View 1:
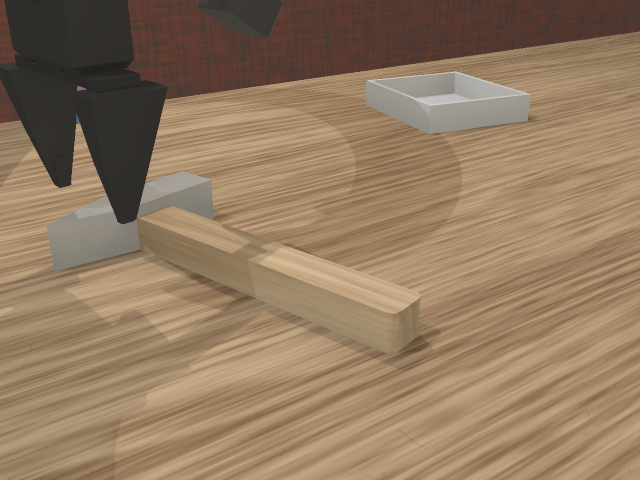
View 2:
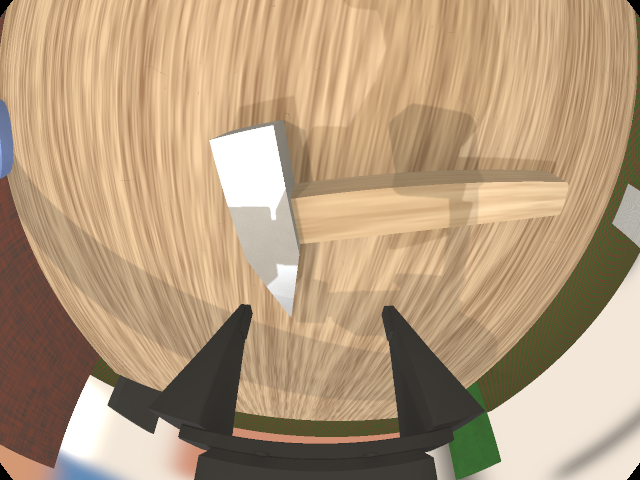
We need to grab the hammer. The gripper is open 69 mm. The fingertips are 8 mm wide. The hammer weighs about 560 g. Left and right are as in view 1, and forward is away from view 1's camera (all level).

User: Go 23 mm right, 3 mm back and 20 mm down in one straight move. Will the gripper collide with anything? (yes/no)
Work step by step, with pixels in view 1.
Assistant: Path of the gripper's tip: [93, 202] to [138, 237]
Height above the table: 40 mm to 21 mm
After 20 mm, a finger hits the hammer at [87, 209].
Answer: yes
